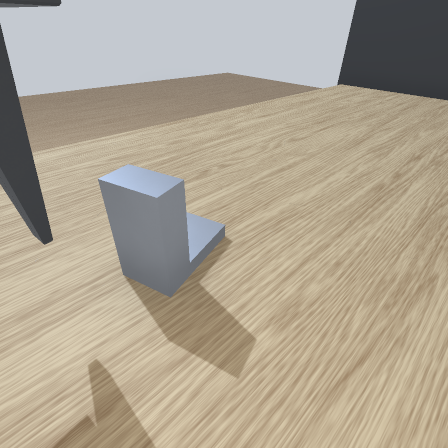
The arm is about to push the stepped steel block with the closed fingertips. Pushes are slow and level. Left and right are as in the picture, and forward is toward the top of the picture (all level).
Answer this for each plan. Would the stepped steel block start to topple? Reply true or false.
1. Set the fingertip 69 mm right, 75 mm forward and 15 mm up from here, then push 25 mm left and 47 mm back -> true
